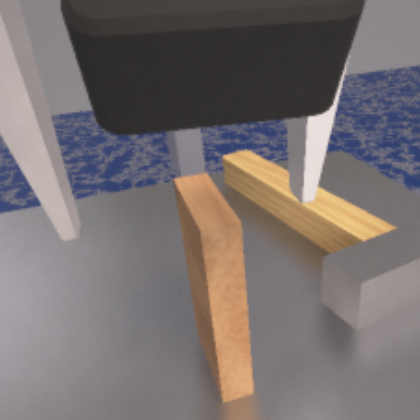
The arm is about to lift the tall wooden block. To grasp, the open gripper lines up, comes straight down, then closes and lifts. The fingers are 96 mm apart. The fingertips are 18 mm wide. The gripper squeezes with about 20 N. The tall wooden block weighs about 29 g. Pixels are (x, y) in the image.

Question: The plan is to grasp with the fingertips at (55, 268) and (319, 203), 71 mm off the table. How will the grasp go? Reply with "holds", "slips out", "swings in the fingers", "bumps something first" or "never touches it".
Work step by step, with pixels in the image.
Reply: Way in: clear.
The fingers overlap it by 9 mm from their tips.
Width at the pads: 14 mm
Once gripped, the pads press on it head-on.
Weight: about 29 g
Center of mass: (214, 290), 7 mm horizontally from the middle of where it's gripped
The pads can hold that.
Answer: holds
